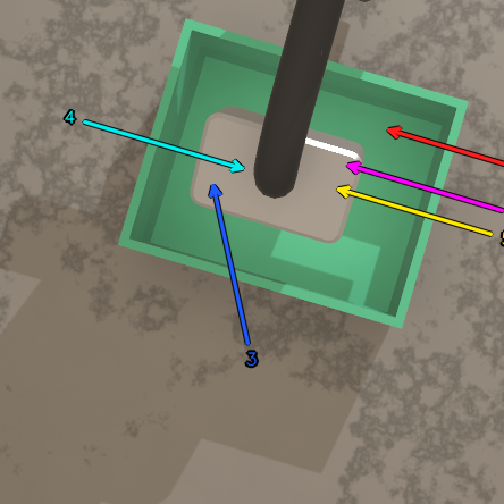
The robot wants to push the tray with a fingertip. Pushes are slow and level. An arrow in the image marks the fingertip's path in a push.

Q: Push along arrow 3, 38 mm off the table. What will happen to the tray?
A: It slides, and turns clockwise by about 25° (seen from above).
